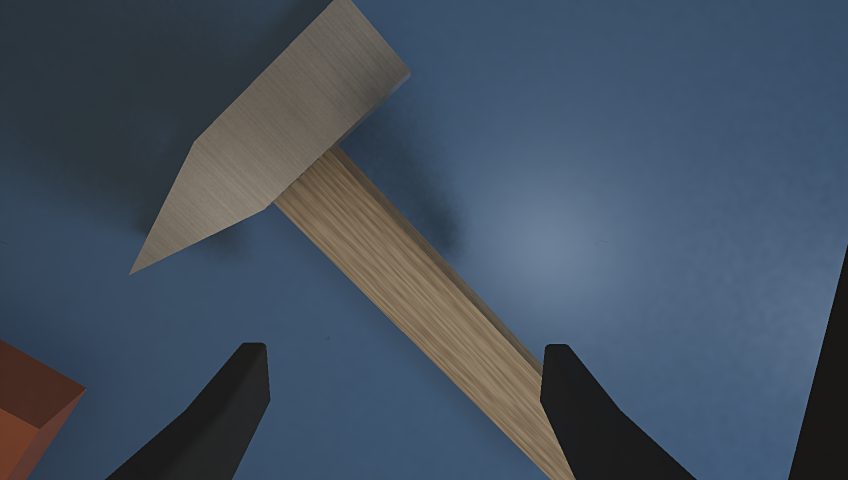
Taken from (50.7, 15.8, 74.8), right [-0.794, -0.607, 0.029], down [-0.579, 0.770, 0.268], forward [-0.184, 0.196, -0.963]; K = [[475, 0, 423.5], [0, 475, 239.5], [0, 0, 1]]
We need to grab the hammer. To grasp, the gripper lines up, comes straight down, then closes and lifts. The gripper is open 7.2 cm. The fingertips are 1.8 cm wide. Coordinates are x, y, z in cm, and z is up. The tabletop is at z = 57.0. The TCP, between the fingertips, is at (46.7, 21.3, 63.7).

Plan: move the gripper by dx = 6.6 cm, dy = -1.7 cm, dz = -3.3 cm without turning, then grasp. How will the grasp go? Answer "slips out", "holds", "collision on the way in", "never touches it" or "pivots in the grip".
never touches it

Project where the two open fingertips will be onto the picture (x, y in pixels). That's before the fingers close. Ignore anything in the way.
(142, 154) and (386, 158)

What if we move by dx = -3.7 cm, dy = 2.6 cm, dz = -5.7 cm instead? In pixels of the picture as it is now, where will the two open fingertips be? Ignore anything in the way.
(352, 391) and (531, 392)

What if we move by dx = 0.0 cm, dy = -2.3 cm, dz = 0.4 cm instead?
(315, 313) and (607, 315)

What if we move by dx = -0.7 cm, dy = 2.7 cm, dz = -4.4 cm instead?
(277, 372) and (475, 373)
